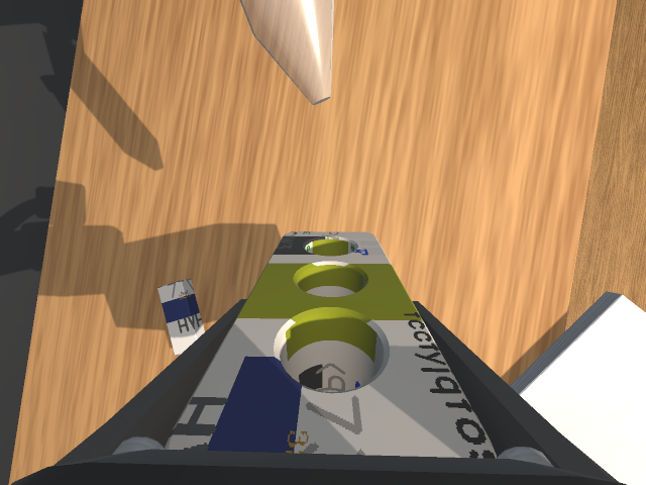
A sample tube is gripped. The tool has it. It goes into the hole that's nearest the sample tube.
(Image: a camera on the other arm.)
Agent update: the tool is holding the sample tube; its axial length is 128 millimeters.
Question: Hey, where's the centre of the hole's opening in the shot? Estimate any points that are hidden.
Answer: [330, 276]
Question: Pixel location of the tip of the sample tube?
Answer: [321, 101]
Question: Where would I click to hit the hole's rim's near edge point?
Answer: [331, 295]
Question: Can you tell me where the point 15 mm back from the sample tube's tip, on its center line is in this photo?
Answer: [302, 43]
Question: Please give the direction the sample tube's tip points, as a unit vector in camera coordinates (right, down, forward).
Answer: [0.36, 0.86, 0.37]
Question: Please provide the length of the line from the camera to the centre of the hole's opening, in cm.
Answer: 9.4 cm
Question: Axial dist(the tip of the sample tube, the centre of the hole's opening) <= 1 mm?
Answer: no
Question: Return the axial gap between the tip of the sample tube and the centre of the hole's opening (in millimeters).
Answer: 59.4
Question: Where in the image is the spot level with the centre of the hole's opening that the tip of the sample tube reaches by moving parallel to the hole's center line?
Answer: [322, 275]
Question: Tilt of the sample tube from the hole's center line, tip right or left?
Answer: right
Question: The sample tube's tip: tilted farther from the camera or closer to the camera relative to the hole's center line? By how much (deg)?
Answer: 3 degrees farther
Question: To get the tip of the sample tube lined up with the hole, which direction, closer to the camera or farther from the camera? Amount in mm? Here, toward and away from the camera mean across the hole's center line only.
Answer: 0.4 mm closer
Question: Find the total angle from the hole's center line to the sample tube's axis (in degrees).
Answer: 21
